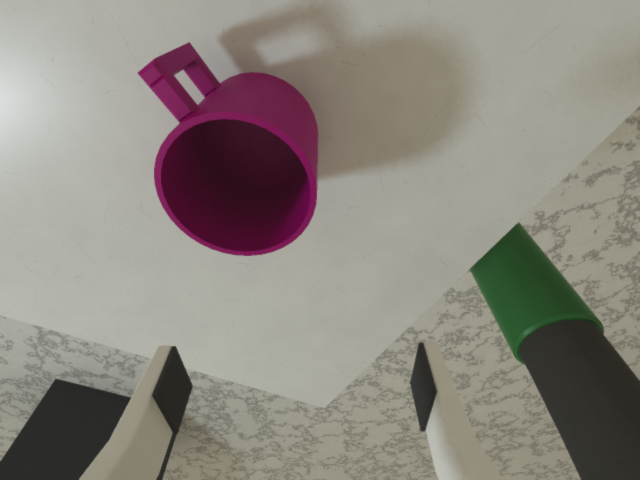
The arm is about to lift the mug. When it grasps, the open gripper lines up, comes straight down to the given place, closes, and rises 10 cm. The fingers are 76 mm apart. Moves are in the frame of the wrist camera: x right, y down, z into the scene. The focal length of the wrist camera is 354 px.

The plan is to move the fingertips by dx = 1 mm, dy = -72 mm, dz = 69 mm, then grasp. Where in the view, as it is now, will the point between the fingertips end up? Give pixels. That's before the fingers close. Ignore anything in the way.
[308, 182]

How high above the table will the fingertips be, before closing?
88 mm

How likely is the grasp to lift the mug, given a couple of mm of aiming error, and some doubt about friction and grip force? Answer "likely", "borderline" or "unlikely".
borderline

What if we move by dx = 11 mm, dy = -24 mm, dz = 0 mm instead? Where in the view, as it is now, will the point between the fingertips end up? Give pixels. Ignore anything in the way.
[332, 292]

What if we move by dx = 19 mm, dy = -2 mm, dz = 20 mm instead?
[350, 342]

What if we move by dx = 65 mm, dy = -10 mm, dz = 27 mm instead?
[461, 317]

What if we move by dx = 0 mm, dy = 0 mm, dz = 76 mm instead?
[307, 315]

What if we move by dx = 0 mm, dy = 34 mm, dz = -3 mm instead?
[299, 473]

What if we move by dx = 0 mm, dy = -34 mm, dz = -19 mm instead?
[294, 267]

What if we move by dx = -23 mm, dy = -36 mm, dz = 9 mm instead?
[235, 255]

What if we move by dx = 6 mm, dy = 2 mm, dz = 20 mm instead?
[316, 350]
